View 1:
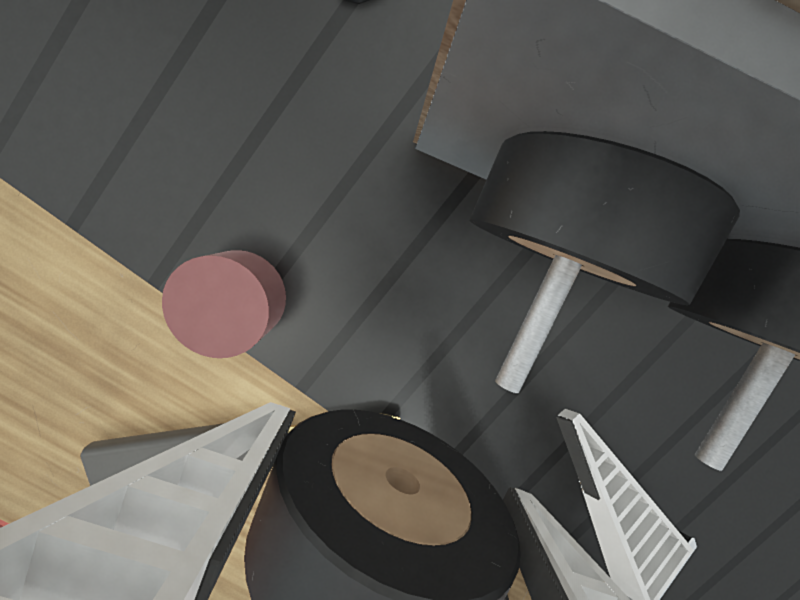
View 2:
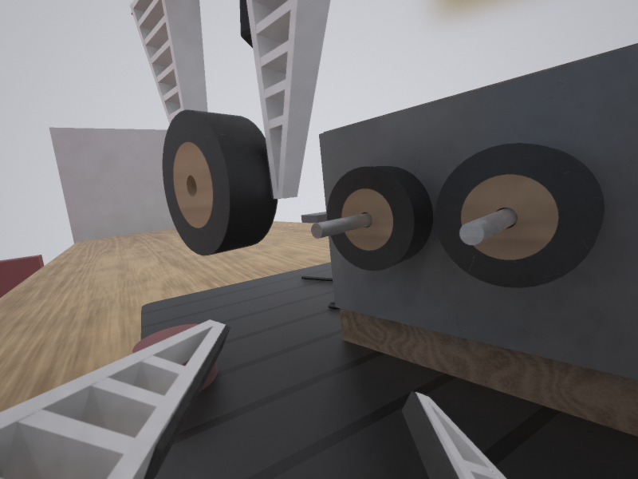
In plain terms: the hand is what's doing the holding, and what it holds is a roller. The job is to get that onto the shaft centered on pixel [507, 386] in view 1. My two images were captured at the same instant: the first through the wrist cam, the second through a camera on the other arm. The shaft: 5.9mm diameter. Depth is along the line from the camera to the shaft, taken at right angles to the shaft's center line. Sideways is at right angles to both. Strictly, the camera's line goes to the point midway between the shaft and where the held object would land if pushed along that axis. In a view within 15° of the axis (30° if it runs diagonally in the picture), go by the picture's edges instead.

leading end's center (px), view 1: (402, 480)
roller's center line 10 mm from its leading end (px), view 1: (383, 522)
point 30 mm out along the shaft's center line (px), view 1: (456, 490)
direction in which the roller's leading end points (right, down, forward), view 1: [0.38, -0.91, -0.18]
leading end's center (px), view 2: (239, 183)
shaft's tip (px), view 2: (316, 231)
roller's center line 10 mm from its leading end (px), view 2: (214, 184)
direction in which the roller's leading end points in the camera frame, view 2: [0.69, -0.17, 0.70]
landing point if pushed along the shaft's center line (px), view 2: (277, 181)
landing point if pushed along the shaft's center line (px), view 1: (441, 396)

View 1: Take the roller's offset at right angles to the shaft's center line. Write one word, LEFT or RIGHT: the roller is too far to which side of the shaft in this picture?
LEFT

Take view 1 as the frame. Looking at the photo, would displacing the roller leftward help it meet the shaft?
No

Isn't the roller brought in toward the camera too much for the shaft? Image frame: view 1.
Yes

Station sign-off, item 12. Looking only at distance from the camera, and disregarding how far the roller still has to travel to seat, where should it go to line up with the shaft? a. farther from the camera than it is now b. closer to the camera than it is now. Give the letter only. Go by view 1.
a
